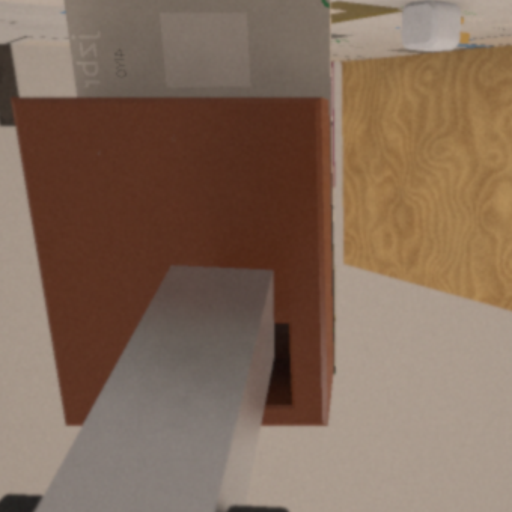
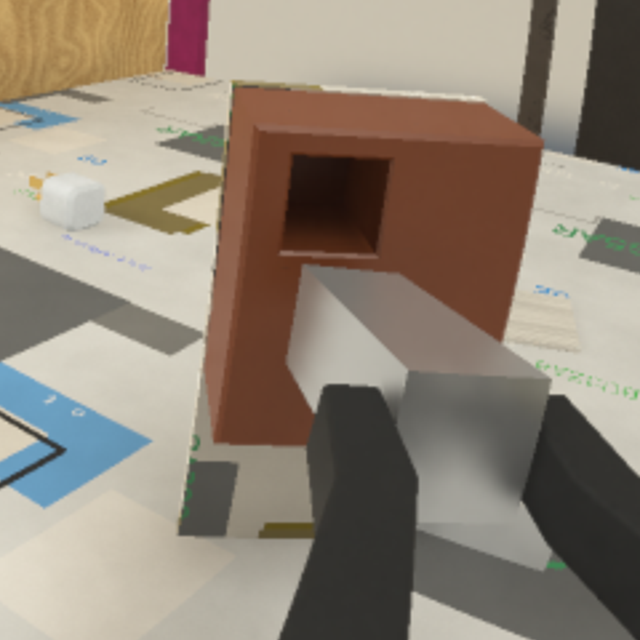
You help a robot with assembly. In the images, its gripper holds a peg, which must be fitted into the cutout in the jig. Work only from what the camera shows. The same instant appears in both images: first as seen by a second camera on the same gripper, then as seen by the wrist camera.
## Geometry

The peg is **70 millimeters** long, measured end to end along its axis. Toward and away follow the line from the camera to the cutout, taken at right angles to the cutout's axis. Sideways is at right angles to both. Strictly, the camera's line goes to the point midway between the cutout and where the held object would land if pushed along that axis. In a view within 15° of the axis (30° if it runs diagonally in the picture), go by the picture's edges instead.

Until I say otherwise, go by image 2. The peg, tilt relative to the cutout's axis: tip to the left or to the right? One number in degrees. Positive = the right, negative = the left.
-6

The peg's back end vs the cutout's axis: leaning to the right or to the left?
Right

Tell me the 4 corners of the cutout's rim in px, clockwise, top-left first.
(293, 155), (391, 160), (376, 255), (281, 252)

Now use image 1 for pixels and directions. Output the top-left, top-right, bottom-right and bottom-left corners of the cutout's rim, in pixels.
(198, 324), (288, 324), (292, 406), (205, 406)

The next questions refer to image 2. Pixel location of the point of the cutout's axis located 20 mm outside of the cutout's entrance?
(358, 242)

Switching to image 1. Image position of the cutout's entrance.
(246, 366)

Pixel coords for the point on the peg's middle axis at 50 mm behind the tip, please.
(168, 477)

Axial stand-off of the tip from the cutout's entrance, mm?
15.6 mm

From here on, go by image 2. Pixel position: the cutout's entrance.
(336, 207)

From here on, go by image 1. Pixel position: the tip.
(224, 312)

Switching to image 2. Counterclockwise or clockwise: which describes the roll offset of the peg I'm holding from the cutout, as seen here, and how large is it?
Clockwise, 3°.

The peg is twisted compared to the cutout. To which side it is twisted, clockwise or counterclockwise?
Clockwise

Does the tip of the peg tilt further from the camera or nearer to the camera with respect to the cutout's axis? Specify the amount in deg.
Further, 11 degrees

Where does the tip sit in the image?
(343, 318)

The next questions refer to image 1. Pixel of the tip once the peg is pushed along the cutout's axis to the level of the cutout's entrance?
(237, 292)

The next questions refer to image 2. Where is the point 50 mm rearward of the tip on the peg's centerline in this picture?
(418, 400)

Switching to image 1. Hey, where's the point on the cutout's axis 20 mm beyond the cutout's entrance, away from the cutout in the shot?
(230, 400)

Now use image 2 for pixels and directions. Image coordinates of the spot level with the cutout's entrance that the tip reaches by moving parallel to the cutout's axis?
(328, 286)

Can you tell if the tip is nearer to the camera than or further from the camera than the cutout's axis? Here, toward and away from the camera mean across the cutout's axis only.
Further

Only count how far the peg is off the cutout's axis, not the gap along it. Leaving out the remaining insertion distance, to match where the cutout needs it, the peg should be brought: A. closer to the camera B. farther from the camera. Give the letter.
A
